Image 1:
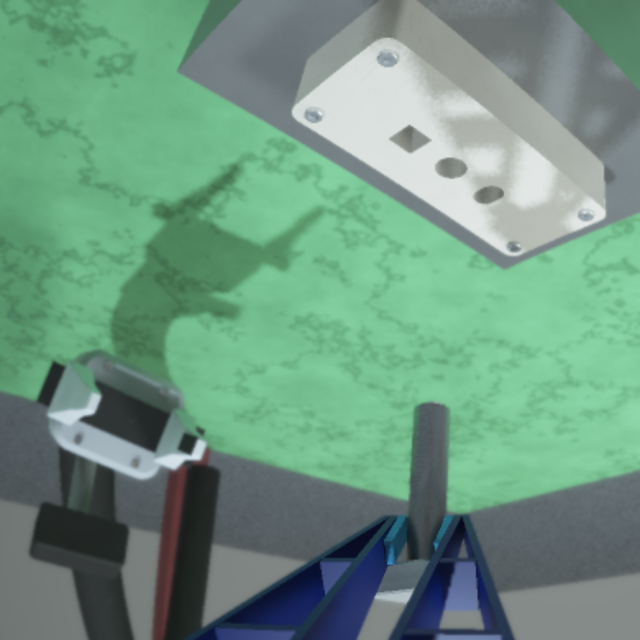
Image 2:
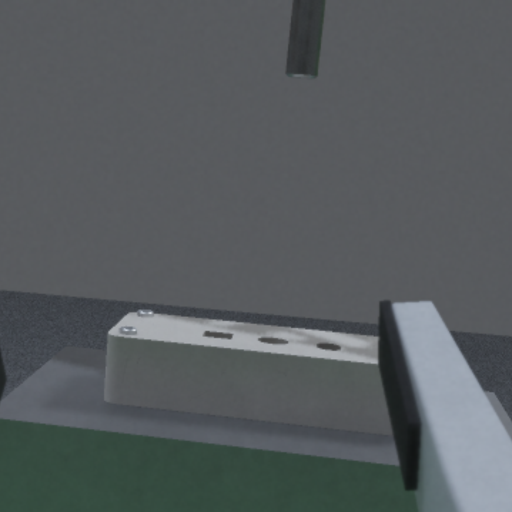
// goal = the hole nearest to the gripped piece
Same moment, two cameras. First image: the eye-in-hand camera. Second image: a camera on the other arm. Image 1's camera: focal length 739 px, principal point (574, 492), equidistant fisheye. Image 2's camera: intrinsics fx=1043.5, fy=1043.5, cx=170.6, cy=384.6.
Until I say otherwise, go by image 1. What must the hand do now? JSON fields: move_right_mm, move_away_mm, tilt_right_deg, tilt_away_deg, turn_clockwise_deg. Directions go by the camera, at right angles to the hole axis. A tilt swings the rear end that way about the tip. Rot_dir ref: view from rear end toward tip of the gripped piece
{"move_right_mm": -0.1, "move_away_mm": -0.2, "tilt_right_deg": 0, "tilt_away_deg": 0, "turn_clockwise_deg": 0}
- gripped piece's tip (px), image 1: (432, 407)
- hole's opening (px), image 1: (450, 168)
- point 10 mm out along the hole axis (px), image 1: (448, 195)
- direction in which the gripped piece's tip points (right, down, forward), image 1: [-0.01, -0.96, 0.27]
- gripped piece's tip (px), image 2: (301, 77)
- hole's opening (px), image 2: (273, 340)
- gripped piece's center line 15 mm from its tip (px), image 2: (307, 19)
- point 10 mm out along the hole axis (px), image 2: (276, 306)
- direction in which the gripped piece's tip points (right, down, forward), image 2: [-0.08, 0.96, 0.25]
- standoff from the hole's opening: 73.3 mm
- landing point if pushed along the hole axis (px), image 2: (273, 341)
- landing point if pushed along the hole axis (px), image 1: (451, 168)
